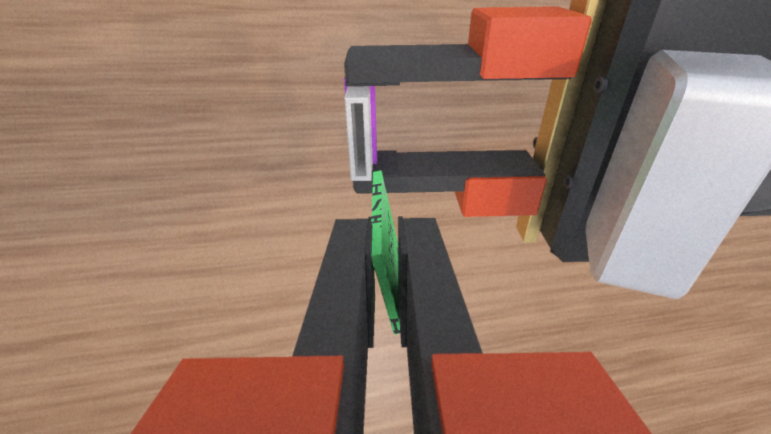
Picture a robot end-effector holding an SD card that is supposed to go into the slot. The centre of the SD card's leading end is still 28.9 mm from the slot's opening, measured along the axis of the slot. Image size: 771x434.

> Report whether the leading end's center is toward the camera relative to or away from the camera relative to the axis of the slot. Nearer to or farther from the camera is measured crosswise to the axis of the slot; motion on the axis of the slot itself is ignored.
away
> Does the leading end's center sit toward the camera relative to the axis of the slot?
no
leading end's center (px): (386, 209)
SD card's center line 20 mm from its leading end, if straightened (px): (386, 258)
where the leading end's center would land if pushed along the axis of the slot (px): (386, 160)
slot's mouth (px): (358, 142)
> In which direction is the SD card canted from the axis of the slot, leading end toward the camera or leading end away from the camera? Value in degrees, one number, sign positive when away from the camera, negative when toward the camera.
0
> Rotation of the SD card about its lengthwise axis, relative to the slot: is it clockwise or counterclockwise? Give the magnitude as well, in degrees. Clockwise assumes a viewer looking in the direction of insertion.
counterclockwise, 10 degrees
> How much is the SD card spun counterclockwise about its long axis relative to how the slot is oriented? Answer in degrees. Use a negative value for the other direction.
10
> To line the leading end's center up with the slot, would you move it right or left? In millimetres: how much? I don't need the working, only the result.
left, 9.5 mm
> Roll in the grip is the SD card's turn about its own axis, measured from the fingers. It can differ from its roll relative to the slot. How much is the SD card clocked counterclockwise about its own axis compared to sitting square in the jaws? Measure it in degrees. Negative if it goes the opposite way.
10
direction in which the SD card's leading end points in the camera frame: [-0.01, -0.58, 0.81]
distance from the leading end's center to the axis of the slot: 11.0 mm
